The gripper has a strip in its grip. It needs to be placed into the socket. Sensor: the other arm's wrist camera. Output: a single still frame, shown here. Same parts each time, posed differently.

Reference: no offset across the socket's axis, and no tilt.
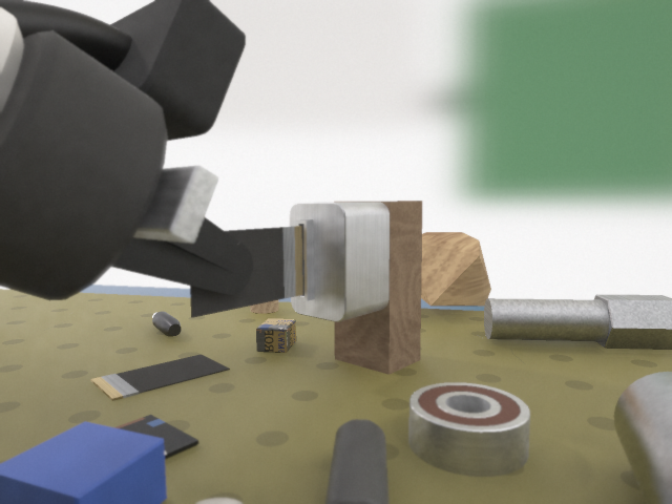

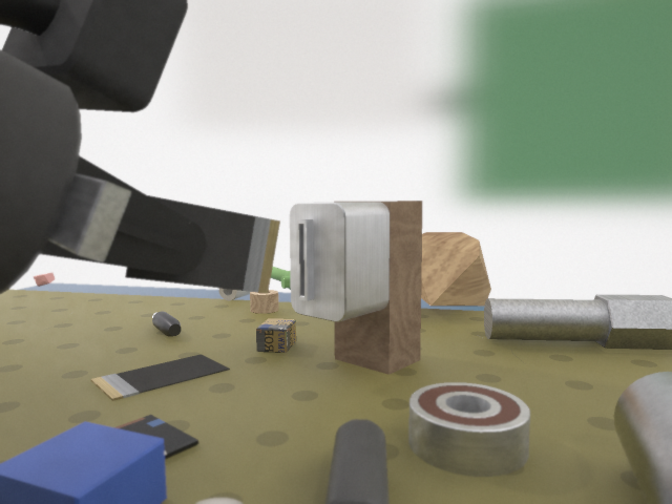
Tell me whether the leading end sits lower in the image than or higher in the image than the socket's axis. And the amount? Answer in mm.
2.7 mm higher

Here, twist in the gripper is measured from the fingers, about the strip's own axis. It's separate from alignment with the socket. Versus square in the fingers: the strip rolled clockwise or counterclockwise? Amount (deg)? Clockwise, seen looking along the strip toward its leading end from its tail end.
4° counterclockwise

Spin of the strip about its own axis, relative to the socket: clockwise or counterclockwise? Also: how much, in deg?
2° clockwise

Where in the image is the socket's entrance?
(301, 260)

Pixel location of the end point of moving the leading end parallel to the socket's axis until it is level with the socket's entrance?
(301, 253)

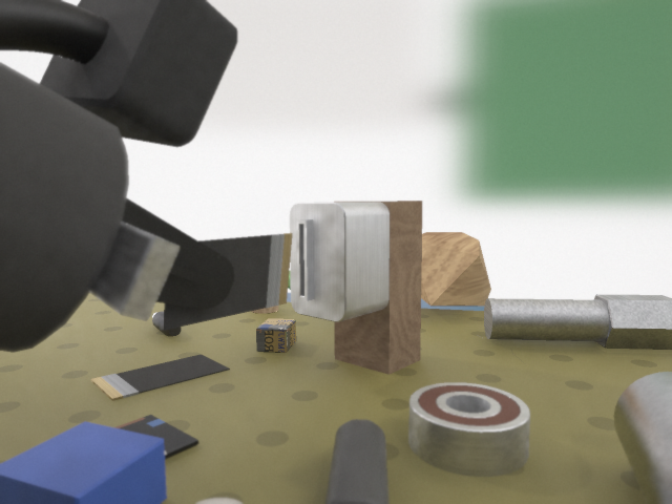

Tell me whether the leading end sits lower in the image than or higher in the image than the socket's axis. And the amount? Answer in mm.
2.4 mm lower

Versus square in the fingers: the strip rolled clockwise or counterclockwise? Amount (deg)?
0°

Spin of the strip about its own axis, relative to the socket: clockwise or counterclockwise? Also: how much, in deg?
9° clockwise

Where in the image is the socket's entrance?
(301, 260)

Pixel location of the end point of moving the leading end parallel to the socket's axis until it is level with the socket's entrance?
(307, 265)

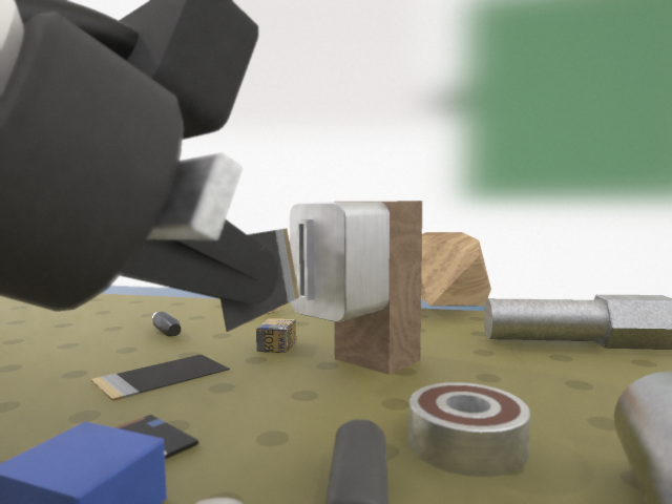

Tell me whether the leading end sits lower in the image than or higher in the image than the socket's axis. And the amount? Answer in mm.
0.5 mm lower

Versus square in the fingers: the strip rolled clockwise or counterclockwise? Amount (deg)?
7° counterclockwise

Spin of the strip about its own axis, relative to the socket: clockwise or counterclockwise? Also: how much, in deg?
9° counterclockwise

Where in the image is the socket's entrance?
(301, 260)

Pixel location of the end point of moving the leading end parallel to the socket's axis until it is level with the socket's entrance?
(301, 261)

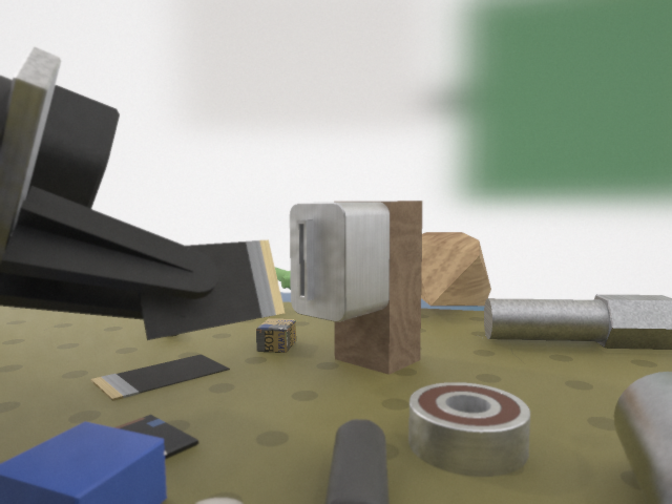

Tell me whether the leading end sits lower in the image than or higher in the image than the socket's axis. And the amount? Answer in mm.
4.5 mm lower

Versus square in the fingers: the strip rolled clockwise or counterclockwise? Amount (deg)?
26° clockwise

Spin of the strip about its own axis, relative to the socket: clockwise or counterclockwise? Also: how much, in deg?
19° counterclockwise

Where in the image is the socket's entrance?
(301, 260)

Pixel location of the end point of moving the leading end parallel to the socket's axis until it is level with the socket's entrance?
(310, 270)

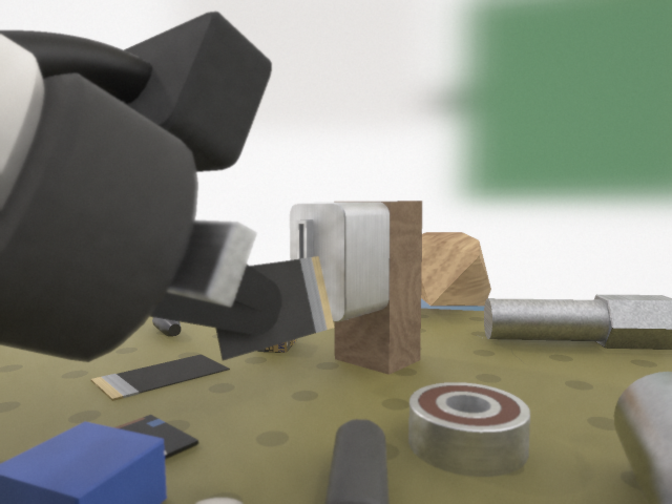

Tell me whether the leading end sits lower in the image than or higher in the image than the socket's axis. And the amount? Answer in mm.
13.7 mm lower

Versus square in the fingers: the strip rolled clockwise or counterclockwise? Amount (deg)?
16° counterclockwise

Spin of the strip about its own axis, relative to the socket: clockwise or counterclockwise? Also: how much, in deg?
16° counterclockwise

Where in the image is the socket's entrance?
(301, 260)

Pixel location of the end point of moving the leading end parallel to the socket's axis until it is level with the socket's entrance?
(327, 291)

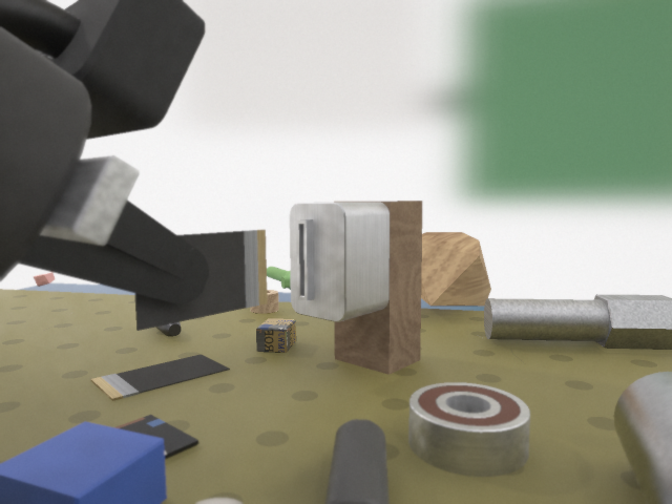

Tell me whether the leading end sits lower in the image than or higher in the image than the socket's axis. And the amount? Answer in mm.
0.5 mm lower

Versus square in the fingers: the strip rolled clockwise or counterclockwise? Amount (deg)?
1° counterclockwise

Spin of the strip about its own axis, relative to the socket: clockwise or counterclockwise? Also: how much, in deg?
0°

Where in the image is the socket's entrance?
(301, 260)

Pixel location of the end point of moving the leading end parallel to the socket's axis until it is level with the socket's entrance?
(301, 261)

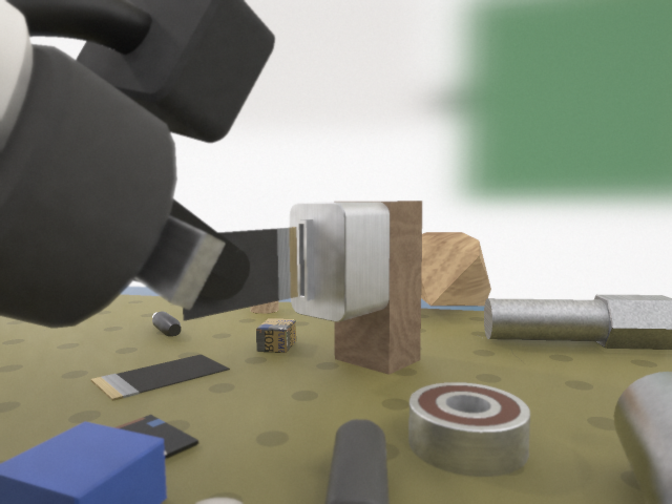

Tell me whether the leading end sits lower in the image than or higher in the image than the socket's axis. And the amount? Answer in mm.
0.3 mm lower

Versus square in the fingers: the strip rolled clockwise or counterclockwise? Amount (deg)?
14° counterclockwise

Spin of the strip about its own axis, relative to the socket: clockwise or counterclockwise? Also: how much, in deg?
0°

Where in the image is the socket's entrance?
(301, 260)

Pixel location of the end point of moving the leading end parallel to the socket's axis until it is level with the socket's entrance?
(302, 261)
